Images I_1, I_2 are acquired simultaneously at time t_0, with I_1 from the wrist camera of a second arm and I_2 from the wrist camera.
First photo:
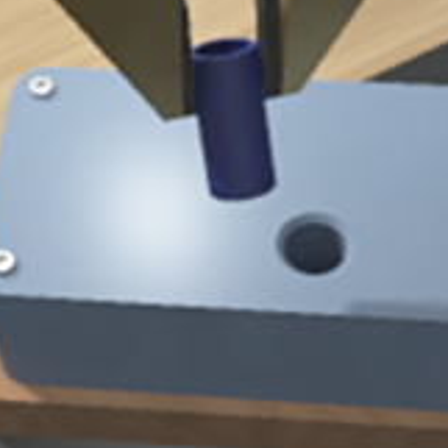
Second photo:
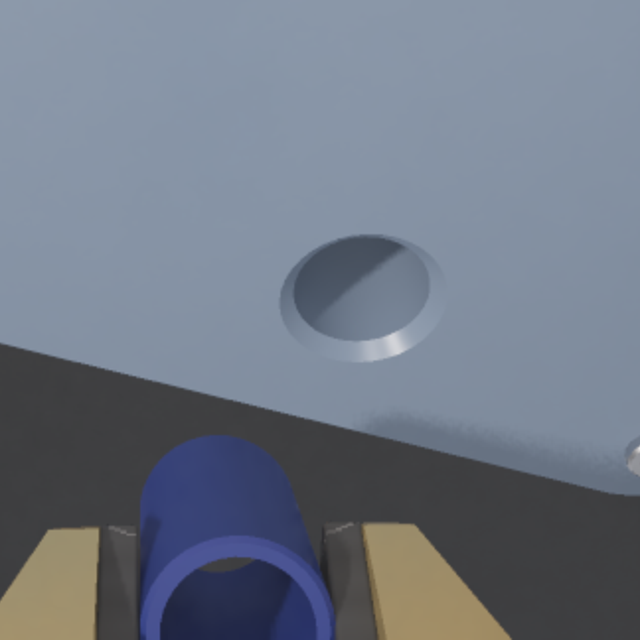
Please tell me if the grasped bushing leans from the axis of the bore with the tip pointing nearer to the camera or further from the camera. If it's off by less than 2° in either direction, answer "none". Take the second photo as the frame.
further
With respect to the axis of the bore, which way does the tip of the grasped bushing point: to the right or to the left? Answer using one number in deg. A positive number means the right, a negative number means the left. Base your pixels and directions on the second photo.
-4
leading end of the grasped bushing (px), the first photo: x=242, y=187
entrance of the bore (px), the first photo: x=315, y=244
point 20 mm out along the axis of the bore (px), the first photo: x=318, y=168
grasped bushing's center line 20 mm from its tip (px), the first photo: x=223, y=59
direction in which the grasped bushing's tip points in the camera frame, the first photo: [0.14, 0.91, 0.38]
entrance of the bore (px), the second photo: x=363, y=300
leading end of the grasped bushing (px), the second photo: x=217, y=511
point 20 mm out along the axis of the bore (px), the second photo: x=397, y=497
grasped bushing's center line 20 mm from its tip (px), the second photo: x=236, y=621
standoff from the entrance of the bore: 20.4 mm
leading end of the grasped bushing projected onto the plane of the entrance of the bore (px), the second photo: x=207, y=308
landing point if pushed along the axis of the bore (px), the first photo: x=245, y=264
